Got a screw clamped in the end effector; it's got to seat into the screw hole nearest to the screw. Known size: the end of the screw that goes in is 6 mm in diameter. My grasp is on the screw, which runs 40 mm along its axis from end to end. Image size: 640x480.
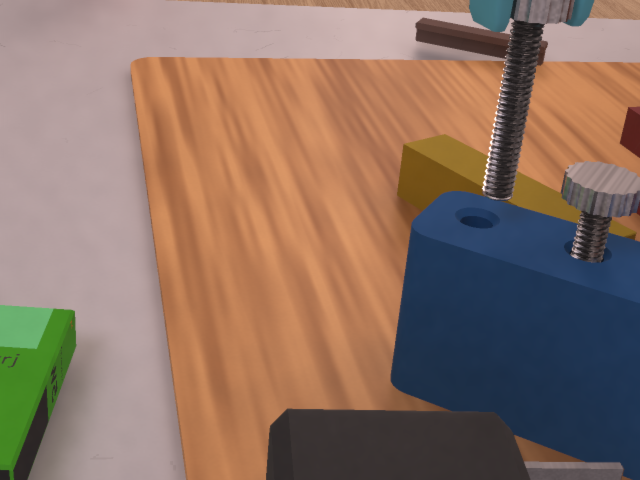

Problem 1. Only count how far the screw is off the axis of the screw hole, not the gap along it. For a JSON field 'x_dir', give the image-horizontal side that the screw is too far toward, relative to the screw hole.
right
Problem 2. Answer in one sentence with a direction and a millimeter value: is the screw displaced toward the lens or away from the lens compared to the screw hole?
It is displaced 2.7 mm toward the lens.
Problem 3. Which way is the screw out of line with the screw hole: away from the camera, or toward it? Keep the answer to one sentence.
It is out of line toward the camera.
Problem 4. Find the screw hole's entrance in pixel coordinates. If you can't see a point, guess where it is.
[477, 217]
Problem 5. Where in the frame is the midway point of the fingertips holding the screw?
[527, 23]
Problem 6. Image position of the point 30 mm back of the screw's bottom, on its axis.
[524, 43]
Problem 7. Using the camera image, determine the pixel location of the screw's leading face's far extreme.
[498, 188]
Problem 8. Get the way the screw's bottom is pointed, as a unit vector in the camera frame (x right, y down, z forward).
[-0.08, 0.88, 0.47]
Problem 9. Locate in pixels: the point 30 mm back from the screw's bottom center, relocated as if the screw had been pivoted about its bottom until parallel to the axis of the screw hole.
[524, 43]
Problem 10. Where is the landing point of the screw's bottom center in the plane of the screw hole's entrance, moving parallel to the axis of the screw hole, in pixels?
[491, 226]
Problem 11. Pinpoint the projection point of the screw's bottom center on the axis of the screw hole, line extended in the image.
[482, 186]
